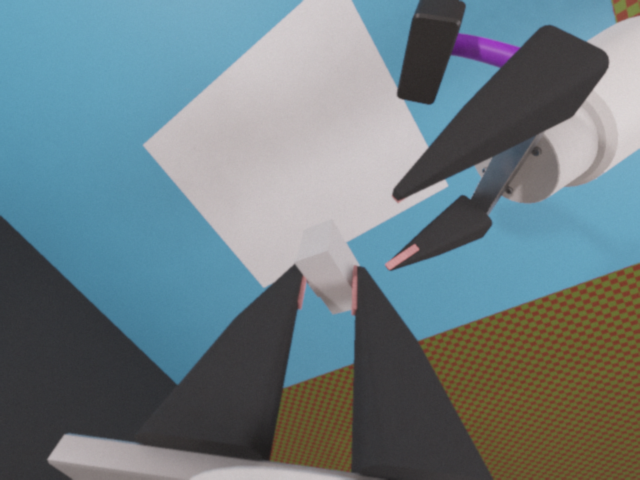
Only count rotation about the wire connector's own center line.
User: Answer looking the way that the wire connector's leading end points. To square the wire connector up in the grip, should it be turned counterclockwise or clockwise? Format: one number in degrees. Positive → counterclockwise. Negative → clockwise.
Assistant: -31.1
